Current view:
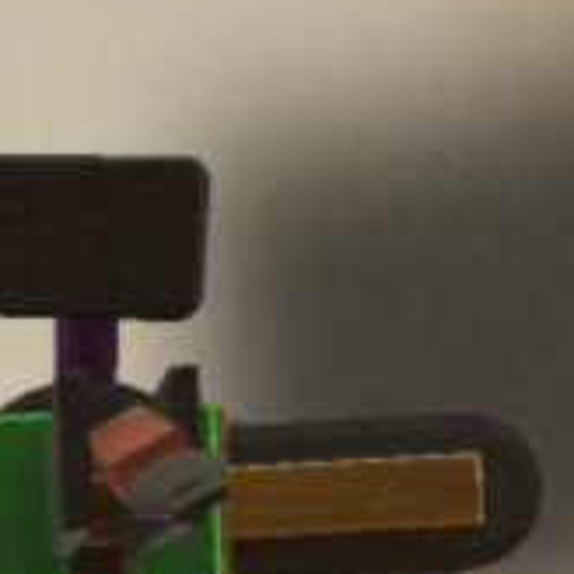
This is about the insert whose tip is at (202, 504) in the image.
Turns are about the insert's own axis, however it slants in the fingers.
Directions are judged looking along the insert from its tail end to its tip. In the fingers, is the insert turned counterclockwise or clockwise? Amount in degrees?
26 degrees clockwise
